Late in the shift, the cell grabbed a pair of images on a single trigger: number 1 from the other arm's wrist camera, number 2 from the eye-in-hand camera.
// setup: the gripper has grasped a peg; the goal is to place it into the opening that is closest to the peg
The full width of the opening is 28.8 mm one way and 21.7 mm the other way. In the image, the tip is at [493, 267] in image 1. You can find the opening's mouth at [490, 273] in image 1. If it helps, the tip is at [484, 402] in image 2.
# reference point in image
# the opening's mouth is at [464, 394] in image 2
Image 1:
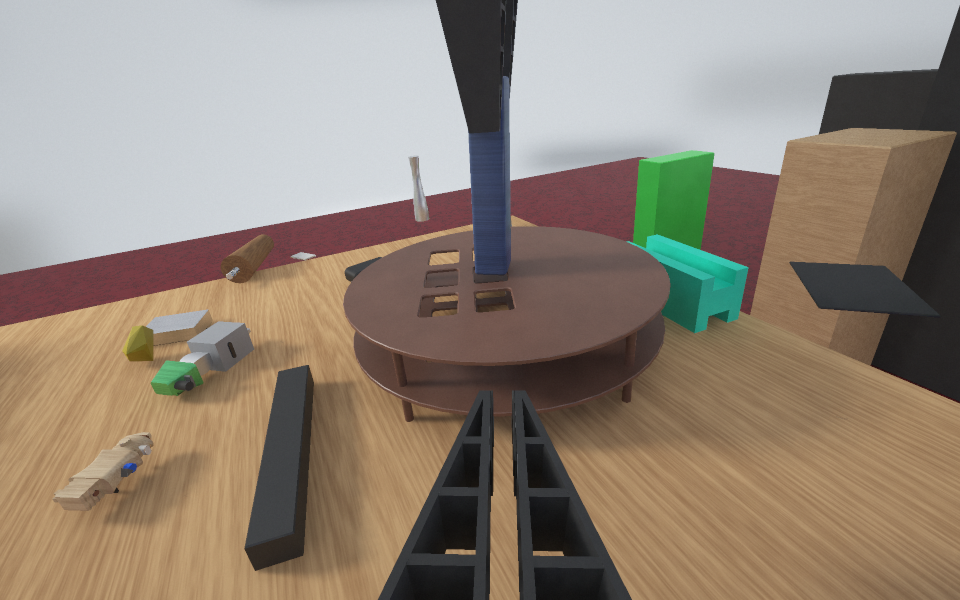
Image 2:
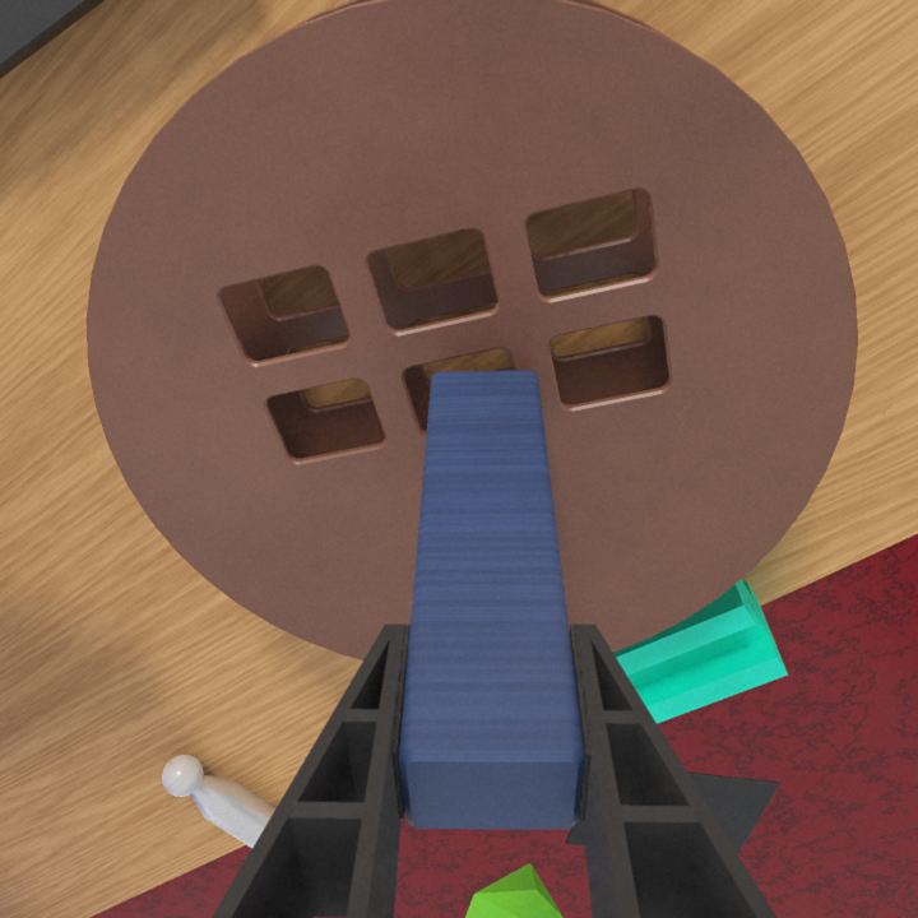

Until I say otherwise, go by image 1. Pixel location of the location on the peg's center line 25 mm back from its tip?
[492, 231]

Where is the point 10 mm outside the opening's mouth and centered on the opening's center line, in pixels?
[489, 258]

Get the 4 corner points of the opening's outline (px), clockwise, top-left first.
[473, 266], [504, 263], [508, 280], [474, 283]

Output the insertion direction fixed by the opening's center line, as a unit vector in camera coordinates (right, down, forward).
[0.08, 0.89, 0.44]

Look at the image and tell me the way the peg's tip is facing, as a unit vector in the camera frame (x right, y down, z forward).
[0.04, 0.90, 0.44]

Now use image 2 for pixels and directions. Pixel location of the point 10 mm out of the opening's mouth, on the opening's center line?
[463, 413]

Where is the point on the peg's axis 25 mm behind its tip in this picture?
[485, 457]

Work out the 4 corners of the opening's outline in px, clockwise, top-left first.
[401, 370], [508, 347], [525, 418], [422, 438]

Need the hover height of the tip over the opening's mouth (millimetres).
1.7

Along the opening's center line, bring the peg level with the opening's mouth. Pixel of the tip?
[484, 399]

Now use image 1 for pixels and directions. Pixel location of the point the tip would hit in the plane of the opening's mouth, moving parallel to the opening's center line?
[493, 269]

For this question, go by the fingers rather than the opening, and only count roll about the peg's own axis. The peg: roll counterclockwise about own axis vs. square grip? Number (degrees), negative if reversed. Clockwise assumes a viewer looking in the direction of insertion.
0

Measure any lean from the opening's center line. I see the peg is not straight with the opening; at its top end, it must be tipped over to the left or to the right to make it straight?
It must be tipped to the left.

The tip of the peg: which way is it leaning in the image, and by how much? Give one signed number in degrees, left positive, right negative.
2°

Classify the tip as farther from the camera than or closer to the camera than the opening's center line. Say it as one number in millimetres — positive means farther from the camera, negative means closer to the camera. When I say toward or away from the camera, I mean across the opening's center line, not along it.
5.1

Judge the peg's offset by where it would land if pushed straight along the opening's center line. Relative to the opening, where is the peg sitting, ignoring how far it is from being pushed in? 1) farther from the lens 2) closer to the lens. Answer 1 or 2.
1

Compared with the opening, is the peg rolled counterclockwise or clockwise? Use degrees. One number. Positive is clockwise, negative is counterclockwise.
12

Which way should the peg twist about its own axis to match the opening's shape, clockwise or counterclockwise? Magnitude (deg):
12 deg counterclockwise

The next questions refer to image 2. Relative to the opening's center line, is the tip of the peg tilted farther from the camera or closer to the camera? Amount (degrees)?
2 deg closer

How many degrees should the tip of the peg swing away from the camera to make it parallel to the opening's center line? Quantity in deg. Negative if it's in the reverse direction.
2
